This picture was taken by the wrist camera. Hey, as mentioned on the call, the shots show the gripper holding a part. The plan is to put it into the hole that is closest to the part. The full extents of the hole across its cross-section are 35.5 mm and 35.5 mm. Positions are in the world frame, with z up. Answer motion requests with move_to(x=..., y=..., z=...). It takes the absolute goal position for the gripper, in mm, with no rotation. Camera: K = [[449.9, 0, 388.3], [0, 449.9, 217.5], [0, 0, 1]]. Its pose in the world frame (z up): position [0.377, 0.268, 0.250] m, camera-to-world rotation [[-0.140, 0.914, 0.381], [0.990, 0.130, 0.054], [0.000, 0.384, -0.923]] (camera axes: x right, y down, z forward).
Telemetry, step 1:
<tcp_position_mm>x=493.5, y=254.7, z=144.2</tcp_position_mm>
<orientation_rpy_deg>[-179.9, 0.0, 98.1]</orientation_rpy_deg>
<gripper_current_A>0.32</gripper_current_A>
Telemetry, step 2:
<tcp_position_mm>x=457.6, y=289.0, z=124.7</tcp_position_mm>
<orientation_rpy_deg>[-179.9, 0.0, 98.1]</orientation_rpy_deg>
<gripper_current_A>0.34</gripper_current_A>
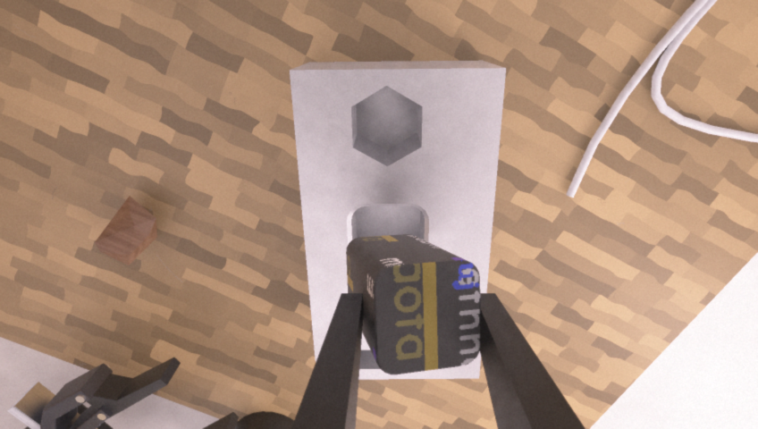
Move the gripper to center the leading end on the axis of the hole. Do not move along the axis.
move_to(x=457.4, y=290.3, z=124.7)
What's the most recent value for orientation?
[-179.9, 0.0, 98.1]
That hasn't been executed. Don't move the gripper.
move_to(x=457.6, y=289.0, z=124.7)
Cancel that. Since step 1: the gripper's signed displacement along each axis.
x=-35.9, y=34.3, z=-19.5
